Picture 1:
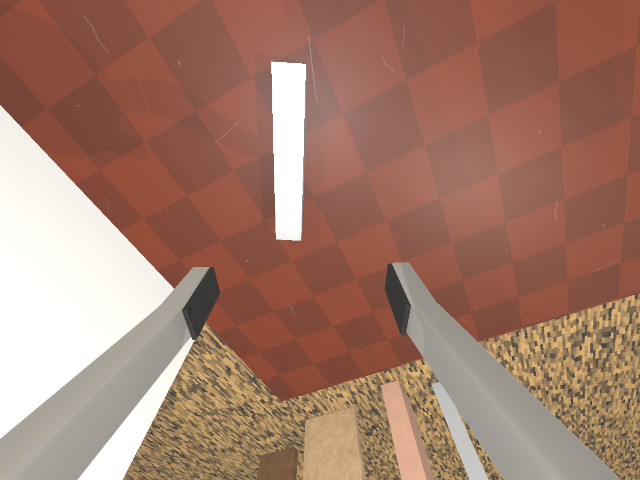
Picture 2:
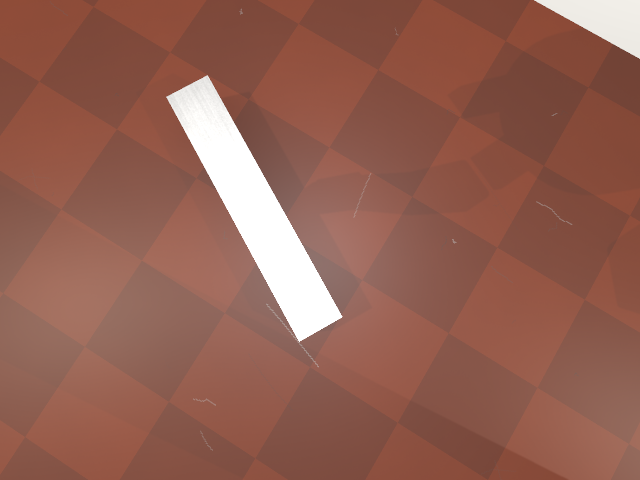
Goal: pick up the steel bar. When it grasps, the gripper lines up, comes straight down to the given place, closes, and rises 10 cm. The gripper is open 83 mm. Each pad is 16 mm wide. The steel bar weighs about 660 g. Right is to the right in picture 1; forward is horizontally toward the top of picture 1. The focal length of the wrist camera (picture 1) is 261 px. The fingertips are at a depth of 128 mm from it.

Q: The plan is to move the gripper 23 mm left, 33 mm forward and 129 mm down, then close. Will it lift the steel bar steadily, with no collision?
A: Yes

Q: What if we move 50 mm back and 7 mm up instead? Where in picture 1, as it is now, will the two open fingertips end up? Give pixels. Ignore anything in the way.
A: [229, 361] and [378, 358]

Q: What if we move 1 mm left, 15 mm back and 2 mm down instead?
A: [221, 301] and [379, 298]

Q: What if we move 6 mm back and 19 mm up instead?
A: [205, 316] and [394, 313]

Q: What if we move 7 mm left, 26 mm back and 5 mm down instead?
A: [215, 313] and [365, 310]
